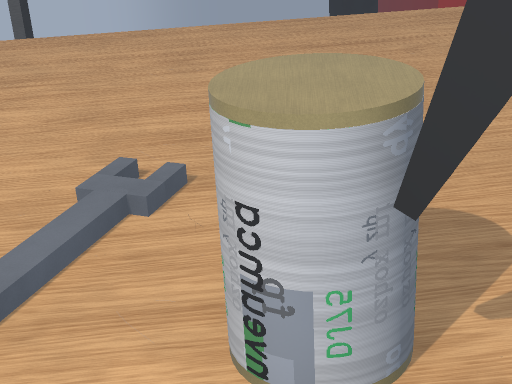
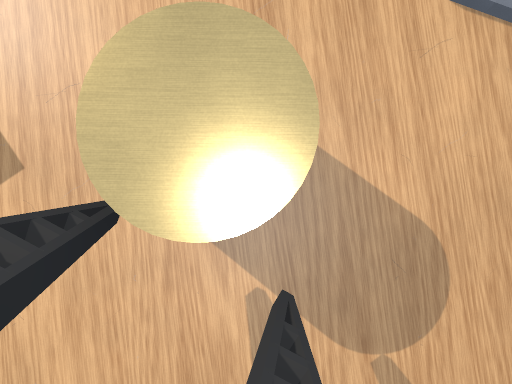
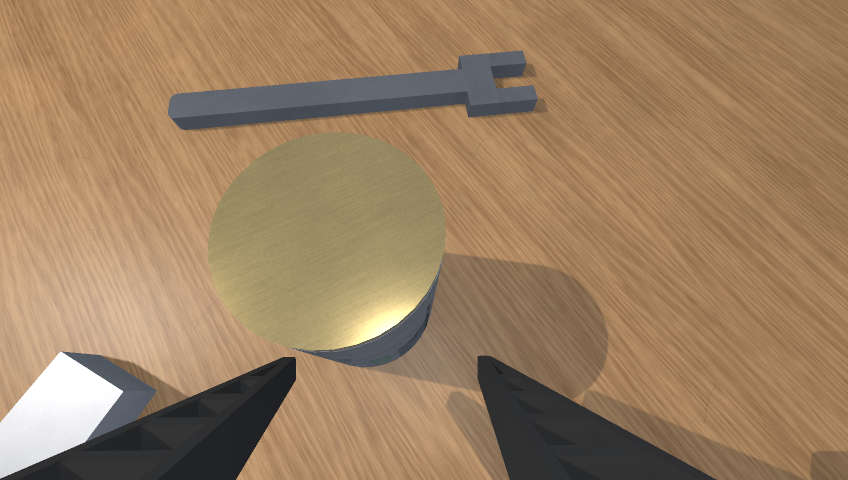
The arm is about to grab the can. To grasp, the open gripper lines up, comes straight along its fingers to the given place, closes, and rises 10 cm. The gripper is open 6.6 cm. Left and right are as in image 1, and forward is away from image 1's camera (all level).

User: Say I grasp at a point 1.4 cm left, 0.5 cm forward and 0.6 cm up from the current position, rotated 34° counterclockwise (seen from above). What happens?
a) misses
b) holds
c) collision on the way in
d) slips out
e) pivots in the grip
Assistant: d
